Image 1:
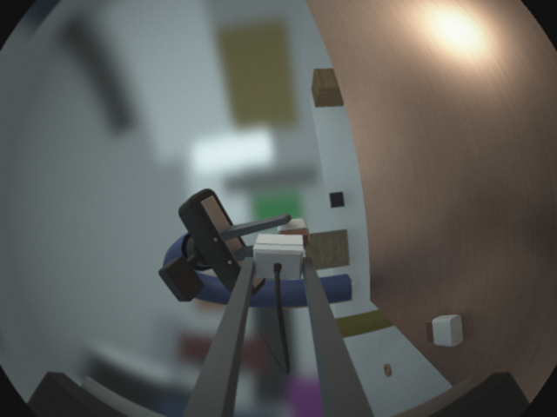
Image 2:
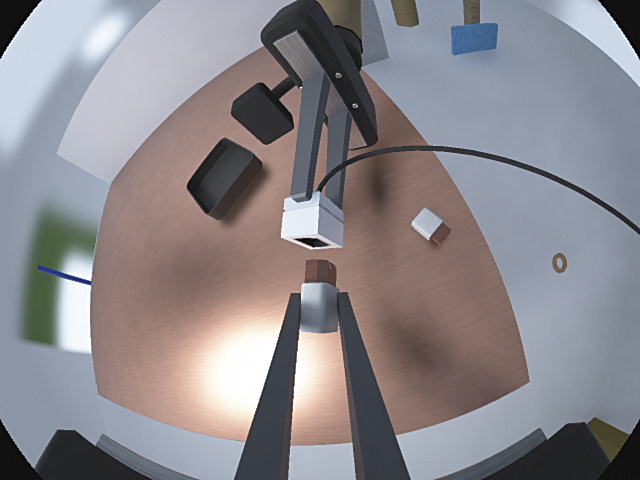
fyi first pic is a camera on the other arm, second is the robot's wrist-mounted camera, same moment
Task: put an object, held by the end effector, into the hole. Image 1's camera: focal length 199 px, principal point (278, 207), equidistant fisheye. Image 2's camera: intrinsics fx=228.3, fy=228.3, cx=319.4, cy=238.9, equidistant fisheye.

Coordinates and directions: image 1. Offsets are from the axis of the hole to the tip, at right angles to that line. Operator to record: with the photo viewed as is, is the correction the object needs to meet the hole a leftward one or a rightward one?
Leftward

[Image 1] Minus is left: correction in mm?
-11 mm

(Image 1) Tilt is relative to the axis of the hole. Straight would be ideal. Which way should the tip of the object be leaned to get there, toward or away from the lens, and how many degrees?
Away from the lens, 2.7°

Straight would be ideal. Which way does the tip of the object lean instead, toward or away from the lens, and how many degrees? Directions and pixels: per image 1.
Toward the lens, 2.7°

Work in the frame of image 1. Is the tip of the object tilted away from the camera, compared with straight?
No

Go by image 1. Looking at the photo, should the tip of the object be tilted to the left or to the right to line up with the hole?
To the left.
